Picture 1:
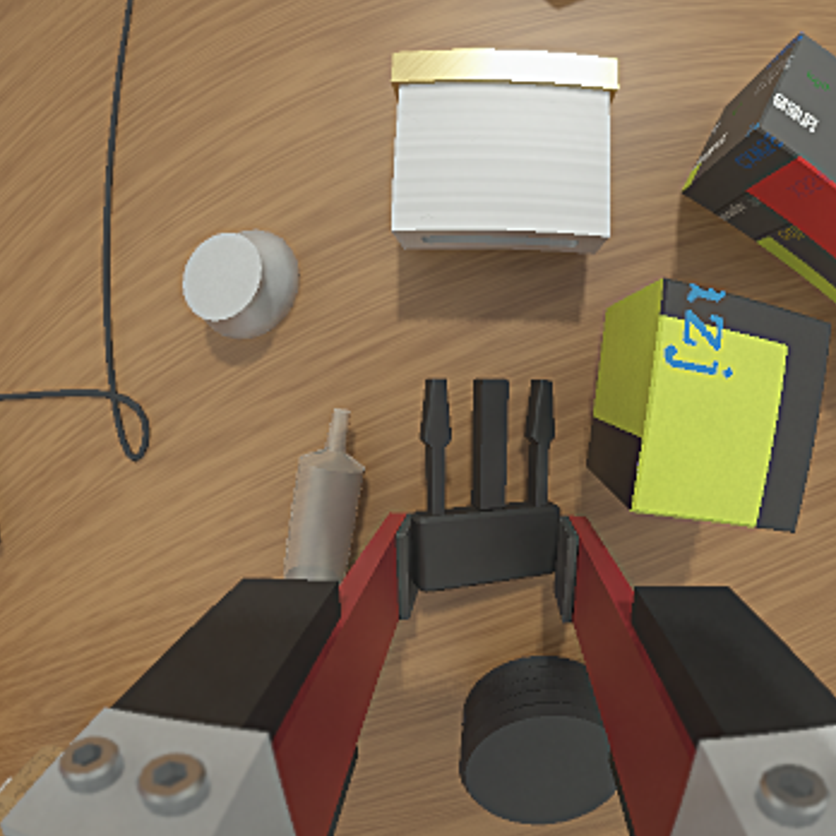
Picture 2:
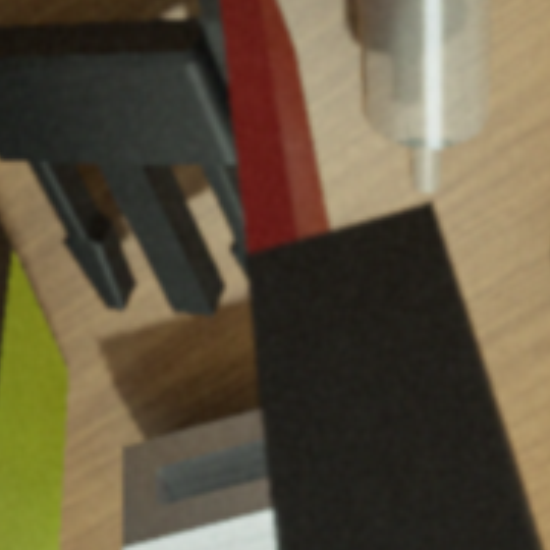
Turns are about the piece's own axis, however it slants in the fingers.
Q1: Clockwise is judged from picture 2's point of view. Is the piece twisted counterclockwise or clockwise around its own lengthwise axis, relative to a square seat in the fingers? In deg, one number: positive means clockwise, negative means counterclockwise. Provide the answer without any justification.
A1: +24
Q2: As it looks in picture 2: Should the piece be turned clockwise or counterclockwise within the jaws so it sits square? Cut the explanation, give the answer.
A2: counterclockwise
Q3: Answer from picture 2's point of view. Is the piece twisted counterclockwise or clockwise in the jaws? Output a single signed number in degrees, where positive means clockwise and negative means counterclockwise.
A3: +24
